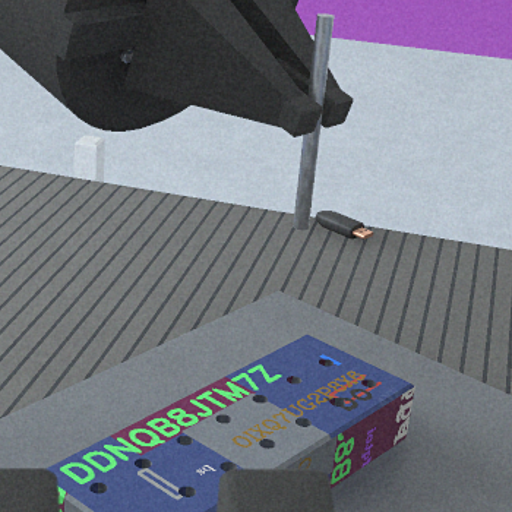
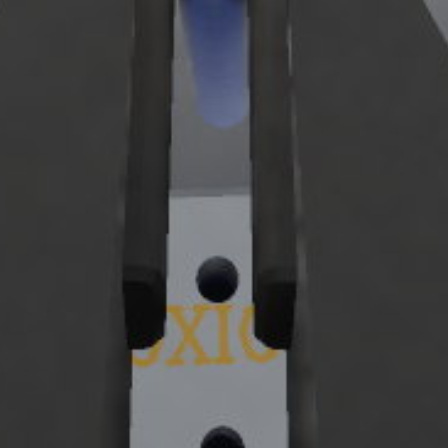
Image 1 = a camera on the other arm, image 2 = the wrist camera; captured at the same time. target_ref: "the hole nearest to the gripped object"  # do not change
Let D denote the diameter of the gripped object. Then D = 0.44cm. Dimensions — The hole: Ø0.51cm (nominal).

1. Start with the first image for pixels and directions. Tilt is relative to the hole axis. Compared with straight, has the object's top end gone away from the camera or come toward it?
Away
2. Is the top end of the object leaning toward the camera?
No
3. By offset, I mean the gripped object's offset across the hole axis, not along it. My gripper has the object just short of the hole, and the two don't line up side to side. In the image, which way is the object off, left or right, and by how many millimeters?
Right, 3 mm
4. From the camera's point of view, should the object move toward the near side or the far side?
Toward the far side.
